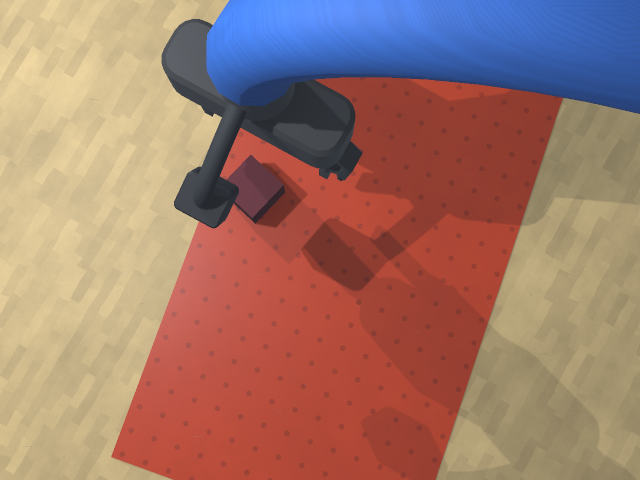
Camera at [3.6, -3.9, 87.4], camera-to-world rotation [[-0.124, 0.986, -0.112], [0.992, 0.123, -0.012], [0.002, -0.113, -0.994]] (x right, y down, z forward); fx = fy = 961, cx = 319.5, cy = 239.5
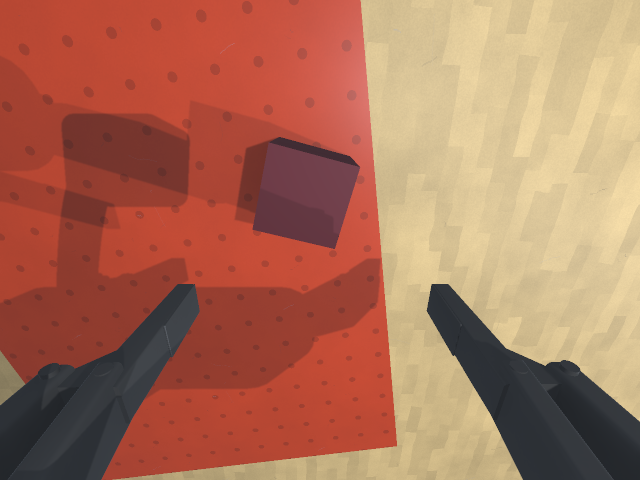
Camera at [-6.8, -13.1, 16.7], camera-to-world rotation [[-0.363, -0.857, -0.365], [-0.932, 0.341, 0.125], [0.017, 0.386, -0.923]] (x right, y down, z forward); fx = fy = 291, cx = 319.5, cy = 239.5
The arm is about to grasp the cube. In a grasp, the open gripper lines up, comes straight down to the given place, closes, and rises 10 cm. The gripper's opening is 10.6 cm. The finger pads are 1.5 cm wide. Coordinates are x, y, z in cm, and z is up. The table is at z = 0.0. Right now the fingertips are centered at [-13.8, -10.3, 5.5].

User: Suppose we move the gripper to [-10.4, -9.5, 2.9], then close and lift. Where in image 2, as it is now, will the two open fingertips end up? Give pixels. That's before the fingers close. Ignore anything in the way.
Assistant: [167, 218] and [379, 219]

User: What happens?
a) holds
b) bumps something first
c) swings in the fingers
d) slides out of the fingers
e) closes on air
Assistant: a

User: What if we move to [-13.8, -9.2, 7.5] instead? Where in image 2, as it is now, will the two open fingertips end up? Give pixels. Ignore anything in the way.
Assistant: [155, 335] and [421, 334]

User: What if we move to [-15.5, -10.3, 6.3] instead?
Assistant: [209, 338] and [443, 337]

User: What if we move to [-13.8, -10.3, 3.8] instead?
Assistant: [209, 279] and [417, 279]

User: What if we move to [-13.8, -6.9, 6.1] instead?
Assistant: [126, 329] and [361, 329]

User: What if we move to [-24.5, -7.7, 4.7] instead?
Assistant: [254, 438] and [422, 436]

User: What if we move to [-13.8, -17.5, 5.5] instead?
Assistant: [346, 244] and [592, 244]

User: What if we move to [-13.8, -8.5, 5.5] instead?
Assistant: [164, 310] and [392, 309]
